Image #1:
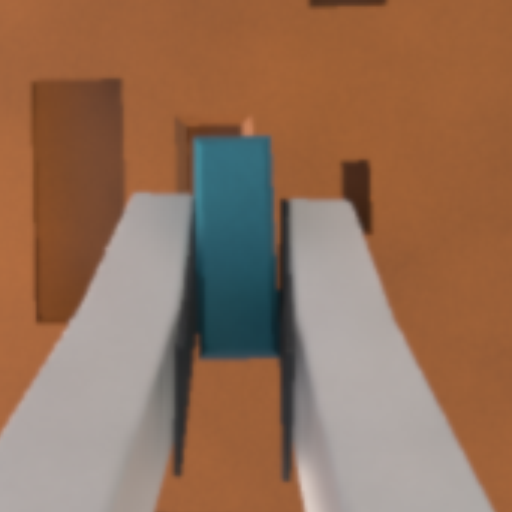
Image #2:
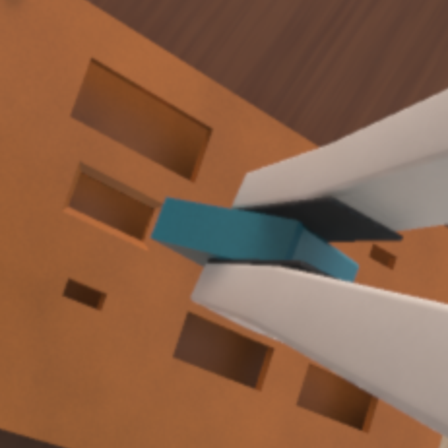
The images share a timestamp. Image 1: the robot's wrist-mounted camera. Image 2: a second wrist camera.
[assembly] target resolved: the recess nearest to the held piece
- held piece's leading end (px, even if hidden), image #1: [242, 253]
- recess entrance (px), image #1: [215, 198]
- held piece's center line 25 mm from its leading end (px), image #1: [236, 245]
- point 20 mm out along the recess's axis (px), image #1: [198, 227]
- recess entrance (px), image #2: [115, 207]
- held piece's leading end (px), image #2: [188, 236]
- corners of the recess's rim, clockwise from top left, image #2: [83, 171], [157, 208], [146, 242], [70, 206]
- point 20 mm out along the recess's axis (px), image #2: [164, 204]
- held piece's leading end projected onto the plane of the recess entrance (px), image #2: [103, 235]
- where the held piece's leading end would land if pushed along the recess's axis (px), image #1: [262, 201]

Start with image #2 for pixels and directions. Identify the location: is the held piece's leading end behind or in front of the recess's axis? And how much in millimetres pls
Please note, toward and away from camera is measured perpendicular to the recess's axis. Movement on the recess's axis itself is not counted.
in front, 3.4 mm

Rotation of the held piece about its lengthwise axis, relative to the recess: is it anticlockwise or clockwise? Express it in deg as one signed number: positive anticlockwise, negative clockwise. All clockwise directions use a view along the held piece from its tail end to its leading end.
0.9

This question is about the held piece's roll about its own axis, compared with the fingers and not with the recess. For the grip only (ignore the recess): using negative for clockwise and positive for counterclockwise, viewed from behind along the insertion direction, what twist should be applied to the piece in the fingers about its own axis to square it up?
-3.7°

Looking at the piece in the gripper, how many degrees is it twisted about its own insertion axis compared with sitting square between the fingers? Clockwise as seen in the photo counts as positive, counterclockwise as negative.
-3.7°

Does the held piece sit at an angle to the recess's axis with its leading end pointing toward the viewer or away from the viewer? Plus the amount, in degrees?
toward, 12.2°

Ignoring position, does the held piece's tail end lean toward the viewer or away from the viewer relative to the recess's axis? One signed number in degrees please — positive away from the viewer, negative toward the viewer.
12.2

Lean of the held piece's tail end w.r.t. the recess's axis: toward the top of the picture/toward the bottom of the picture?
down

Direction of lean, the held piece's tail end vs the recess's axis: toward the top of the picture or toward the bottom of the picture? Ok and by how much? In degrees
down, 10.2°
